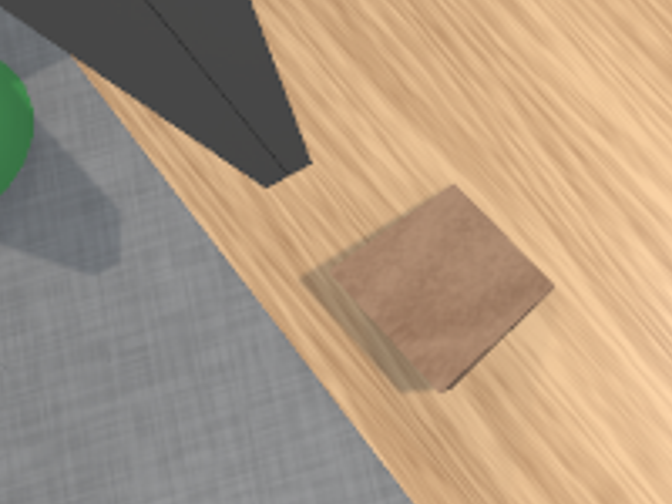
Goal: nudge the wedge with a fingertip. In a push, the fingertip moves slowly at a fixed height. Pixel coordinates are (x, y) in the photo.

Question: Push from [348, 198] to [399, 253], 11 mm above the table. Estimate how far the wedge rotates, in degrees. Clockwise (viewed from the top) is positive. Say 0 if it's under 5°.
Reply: 0
